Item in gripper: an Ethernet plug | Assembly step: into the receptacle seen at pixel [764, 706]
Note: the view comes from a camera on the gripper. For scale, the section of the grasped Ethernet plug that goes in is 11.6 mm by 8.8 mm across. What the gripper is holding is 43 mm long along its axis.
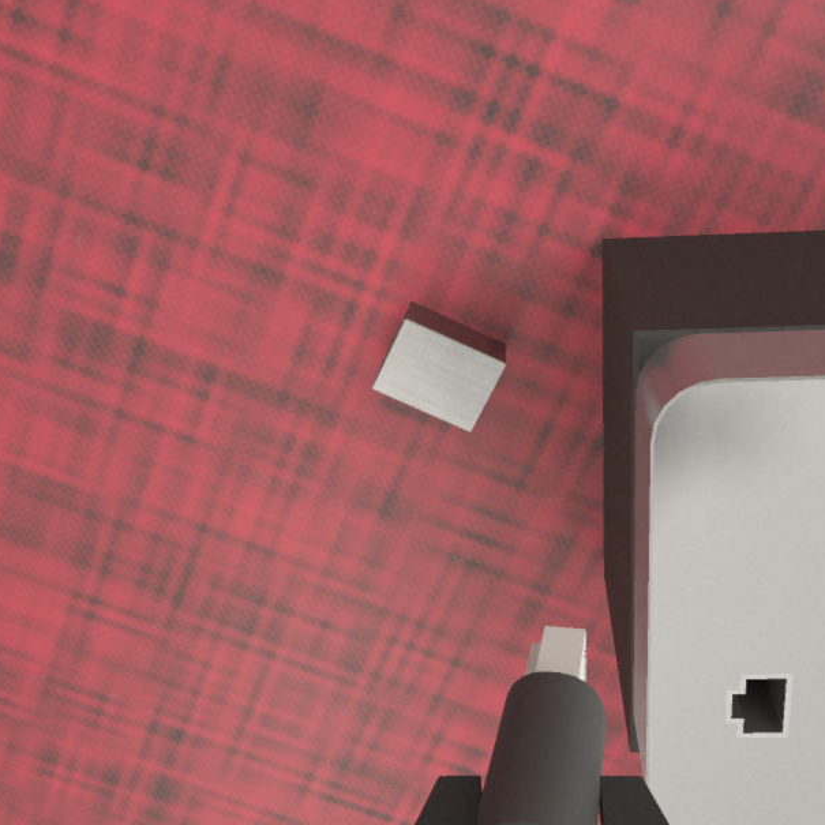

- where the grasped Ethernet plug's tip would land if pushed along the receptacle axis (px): [563, 628]
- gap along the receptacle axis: 7.3 mm

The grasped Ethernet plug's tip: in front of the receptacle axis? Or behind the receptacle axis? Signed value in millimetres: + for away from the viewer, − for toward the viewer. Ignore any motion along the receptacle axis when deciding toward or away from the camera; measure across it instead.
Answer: -23.2

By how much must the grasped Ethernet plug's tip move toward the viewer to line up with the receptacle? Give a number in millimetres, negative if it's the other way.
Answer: -23.2
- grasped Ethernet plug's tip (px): [565, 657]

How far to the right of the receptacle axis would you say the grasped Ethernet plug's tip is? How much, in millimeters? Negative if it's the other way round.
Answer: -30.9

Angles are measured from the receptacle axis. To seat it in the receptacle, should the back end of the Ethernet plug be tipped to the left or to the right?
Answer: right

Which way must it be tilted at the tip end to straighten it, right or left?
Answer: left
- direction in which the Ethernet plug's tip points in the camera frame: [0.20, -0.26, 0.94]
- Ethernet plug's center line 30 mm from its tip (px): [542, 793]

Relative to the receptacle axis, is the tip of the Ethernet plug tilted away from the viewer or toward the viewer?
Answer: away

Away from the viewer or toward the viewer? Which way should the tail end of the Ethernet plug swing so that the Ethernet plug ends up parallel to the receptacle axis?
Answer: away
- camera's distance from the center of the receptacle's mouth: 18.4 cm
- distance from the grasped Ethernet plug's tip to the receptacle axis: 38.6 mm
